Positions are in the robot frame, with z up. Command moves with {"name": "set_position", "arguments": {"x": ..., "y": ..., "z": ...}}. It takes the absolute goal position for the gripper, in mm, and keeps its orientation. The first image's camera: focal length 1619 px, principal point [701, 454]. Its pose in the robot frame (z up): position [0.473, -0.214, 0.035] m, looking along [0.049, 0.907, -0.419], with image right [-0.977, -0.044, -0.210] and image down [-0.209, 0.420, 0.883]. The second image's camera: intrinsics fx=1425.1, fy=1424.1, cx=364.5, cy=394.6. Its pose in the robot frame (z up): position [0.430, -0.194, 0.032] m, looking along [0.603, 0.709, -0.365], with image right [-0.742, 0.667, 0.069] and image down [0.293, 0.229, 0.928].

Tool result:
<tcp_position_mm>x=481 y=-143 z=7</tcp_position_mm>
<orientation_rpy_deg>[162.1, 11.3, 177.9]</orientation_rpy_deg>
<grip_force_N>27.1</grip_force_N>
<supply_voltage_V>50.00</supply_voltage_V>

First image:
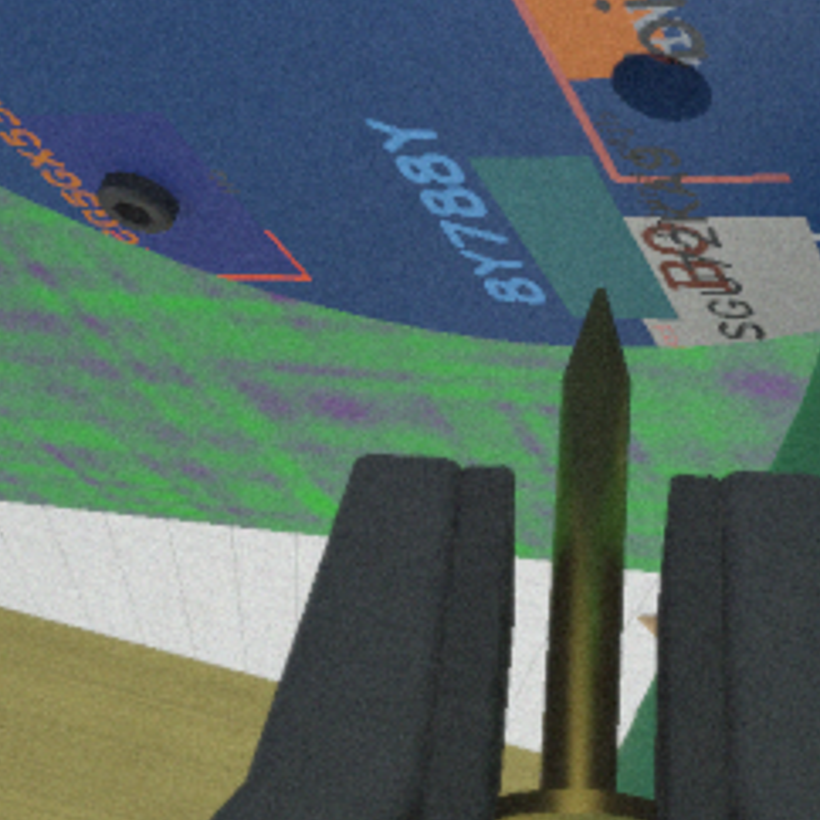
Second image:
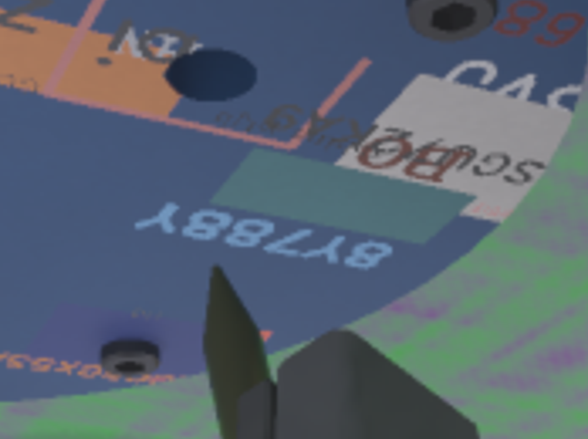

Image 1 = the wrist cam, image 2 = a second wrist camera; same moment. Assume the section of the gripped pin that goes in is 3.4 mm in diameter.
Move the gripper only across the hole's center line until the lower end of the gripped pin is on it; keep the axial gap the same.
{"name": "set_position", "arguments": {"x": 481, "y": -143, "z": 7}}
